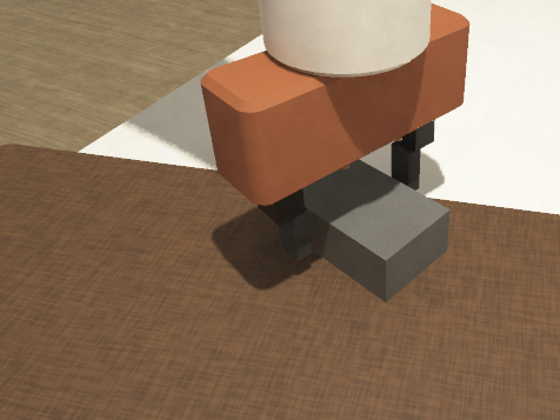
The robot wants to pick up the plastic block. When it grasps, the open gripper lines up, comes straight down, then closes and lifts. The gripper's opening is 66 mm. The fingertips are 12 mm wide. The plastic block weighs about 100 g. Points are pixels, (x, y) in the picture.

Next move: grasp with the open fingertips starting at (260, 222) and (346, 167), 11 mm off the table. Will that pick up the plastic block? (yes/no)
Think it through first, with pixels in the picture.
Way in: clear.
The fingers overlap it by 18 mm from their tips.
Width at the pads: 47 mm
Once gripped, the pads press on it head-on.
Weight: about 100 g
Center of mass: (360, 218), 39 mm horizontally from the middle of where it's gripped
The pads can hold that.
Answer: yes
